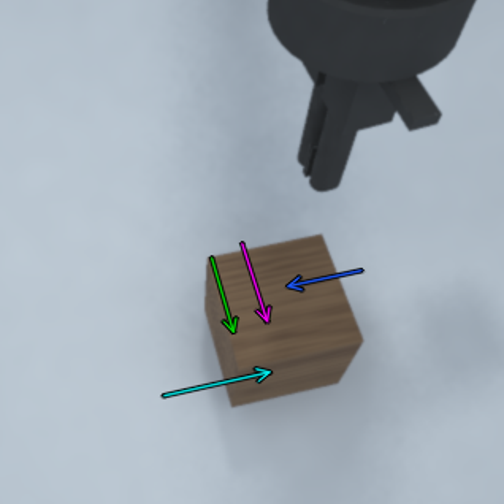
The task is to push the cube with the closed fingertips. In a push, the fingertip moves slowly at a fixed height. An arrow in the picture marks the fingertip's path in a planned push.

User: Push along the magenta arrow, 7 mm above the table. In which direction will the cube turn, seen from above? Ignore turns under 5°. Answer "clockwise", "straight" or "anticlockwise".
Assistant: straight
